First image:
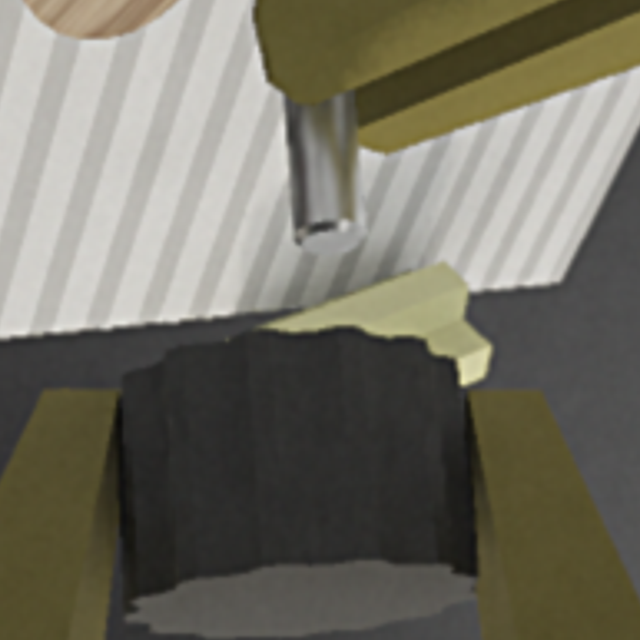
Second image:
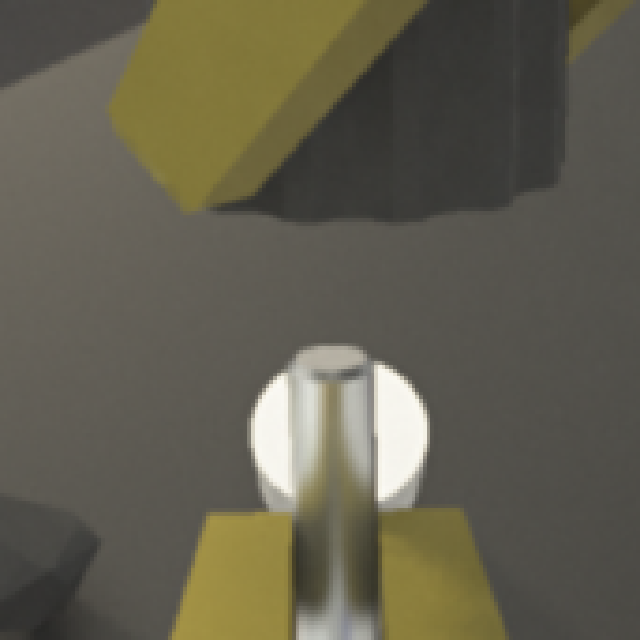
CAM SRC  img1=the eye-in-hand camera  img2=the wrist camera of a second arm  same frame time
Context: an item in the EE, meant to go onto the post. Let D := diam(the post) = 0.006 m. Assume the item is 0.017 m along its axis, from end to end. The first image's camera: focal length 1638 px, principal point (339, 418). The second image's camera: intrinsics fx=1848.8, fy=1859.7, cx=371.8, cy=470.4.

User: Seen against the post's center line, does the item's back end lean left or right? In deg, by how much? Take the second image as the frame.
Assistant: 0°
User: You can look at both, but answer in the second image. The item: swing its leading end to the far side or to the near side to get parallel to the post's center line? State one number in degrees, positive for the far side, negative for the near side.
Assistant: 0
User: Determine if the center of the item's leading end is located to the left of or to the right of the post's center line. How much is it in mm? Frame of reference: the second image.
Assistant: Right, 2.2 mm
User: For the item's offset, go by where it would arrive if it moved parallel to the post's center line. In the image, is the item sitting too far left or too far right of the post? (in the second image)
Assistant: Right
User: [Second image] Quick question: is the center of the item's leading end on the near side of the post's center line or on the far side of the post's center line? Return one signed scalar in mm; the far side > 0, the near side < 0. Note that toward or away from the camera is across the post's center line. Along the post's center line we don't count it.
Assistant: 3.7
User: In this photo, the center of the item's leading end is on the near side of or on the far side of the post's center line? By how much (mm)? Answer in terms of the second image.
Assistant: Far side, 3.7 mm
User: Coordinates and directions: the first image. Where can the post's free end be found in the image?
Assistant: (331, 242)
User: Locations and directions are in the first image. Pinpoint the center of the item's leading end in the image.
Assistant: (288, 388)
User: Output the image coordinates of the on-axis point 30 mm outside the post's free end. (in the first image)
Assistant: (362, 609)
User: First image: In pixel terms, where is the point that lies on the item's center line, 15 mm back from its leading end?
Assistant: (303, 575)
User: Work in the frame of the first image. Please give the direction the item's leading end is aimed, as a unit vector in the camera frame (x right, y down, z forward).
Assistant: [-0.09, -0.95, 0.30]
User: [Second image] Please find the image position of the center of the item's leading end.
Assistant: (360, 166)
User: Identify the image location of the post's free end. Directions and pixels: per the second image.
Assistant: (331, 357)
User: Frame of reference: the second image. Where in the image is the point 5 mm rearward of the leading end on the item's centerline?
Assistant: (359, 90)
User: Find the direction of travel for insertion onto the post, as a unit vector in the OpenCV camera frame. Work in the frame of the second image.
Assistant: [0.02, 0.92, 0.40]
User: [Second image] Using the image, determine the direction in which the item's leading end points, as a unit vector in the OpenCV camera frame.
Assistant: [0.01, 0.91, 0.41]
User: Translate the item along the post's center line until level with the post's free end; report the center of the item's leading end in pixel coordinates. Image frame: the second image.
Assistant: (363, 338)
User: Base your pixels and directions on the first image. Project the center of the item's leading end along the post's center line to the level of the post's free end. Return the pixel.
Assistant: (277, 247)
